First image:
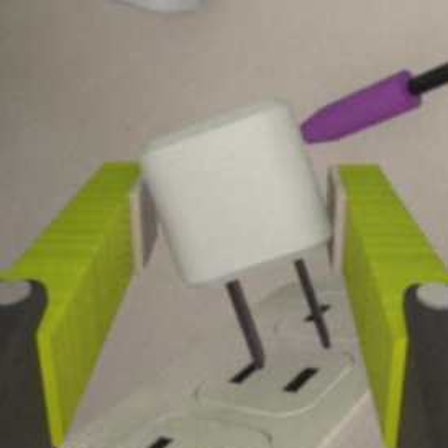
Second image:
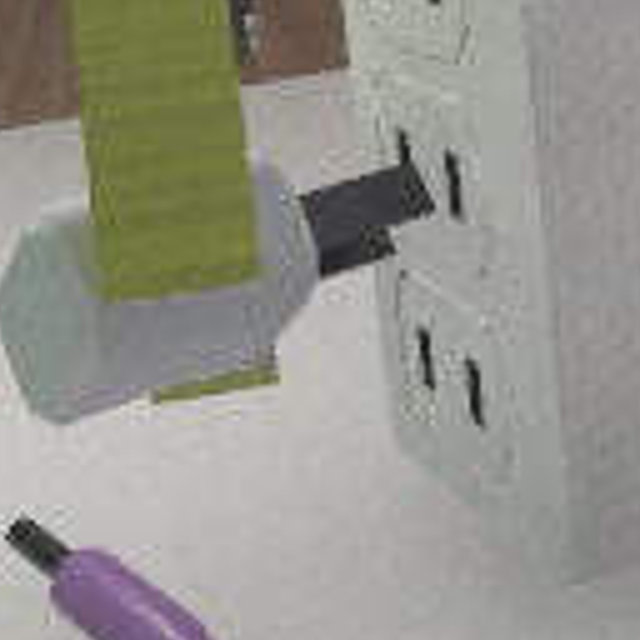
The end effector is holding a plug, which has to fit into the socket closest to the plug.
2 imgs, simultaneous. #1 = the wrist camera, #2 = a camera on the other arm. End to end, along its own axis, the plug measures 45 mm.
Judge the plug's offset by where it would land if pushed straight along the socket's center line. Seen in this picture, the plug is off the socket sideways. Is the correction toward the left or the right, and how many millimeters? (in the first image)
Toward the left, 5 mm
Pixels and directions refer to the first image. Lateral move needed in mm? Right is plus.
-5 mm
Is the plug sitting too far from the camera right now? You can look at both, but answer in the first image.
Yes
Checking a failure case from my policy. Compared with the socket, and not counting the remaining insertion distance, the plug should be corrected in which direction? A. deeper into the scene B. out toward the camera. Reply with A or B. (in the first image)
B
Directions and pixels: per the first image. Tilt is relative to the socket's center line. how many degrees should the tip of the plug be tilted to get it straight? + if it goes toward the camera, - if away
-4.6°
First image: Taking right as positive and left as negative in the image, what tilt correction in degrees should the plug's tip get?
-4.2°
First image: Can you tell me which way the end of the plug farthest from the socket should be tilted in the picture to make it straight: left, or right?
Right
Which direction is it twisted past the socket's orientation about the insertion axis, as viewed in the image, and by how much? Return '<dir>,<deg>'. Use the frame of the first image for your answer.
counterclockwise,36.6
